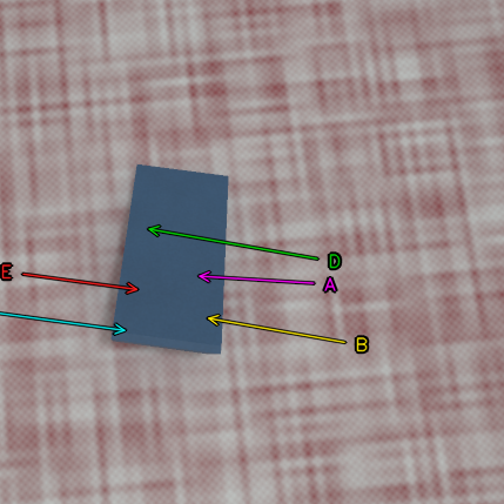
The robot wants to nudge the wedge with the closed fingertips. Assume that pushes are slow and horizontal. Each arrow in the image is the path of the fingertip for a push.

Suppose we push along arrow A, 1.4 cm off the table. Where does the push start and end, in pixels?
From (313, 283) to (199, 276)

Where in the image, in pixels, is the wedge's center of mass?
(170, 278)

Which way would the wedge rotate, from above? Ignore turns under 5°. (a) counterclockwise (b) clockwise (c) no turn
c
